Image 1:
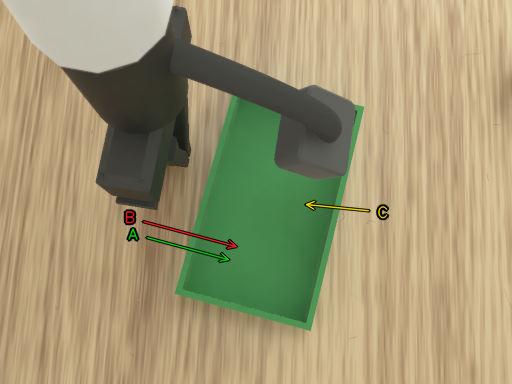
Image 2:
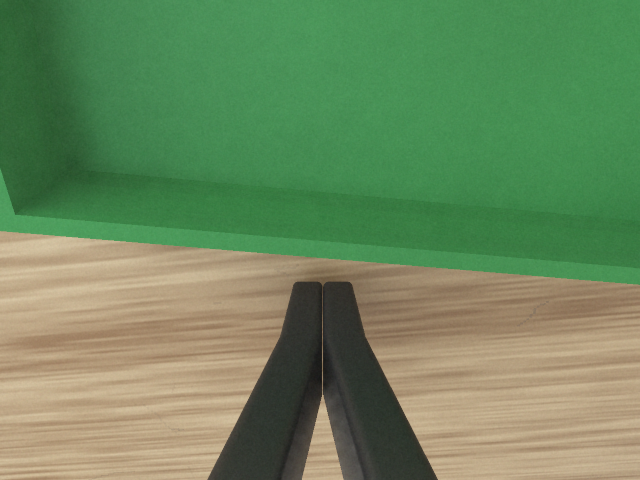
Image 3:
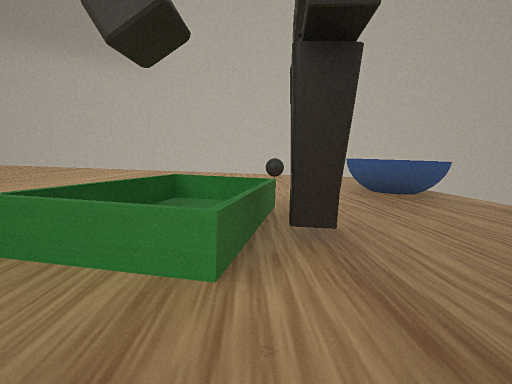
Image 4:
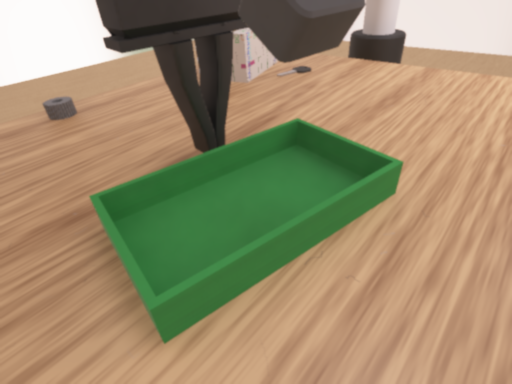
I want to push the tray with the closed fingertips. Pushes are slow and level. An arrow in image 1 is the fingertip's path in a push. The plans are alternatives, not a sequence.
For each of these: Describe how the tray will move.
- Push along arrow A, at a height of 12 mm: It slides, and turns counterclockwise by about 20° (seen from above).
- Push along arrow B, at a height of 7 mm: It slides, and turns counterclockwise by about 20° (seen from above).
